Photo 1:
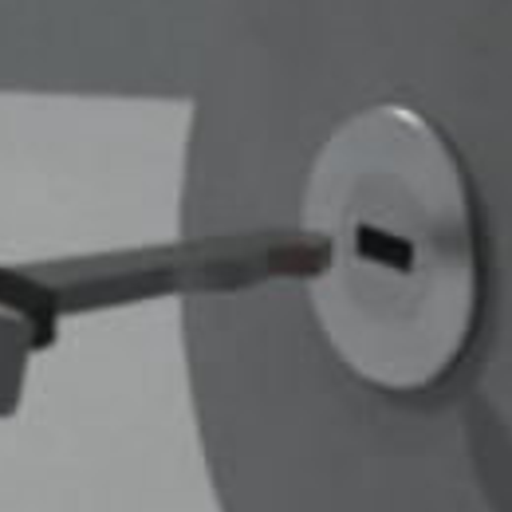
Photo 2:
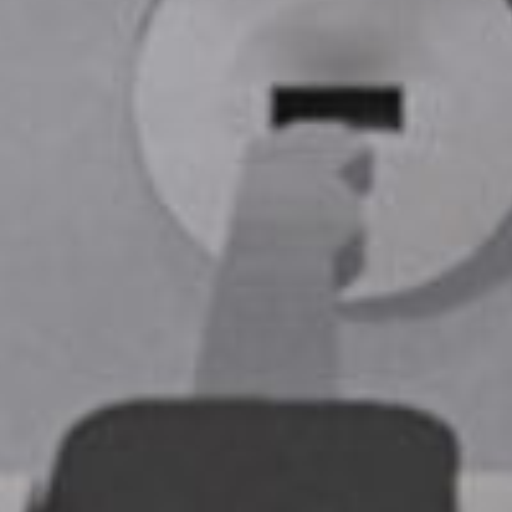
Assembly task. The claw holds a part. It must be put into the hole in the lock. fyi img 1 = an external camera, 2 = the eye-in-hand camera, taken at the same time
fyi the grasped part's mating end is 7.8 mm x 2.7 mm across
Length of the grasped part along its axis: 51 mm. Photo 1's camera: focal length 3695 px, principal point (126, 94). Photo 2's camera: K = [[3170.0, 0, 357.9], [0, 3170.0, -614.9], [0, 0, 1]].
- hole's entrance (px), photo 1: (384, 248)
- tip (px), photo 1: (324, 248)
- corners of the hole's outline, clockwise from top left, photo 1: (358, 221), (414, 241), (411, 275), (355, 254)
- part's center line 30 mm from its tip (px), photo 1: (34, 292)
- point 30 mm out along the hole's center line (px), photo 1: (102, 276)
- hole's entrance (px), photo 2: (336, 107)
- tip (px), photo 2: (319, 144)
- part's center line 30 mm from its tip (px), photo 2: (272, 413)
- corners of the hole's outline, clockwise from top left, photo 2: (268, 83), (403, 83), (404, 131), (269, 130)
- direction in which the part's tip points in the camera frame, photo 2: [0.06, -0.20, 0.98]
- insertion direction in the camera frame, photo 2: [0.06, -0.16, 0.99]
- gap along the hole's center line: 6.2 mm
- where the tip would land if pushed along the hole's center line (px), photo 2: (326, 102)
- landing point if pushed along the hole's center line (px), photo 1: (381, 243)
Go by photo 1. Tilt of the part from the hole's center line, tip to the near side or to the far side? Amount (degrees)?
near side, 1 deg
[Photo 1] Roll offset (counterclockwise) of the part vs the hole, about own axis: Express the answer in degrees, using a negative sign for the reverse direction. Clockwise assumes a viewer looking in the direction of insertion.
0
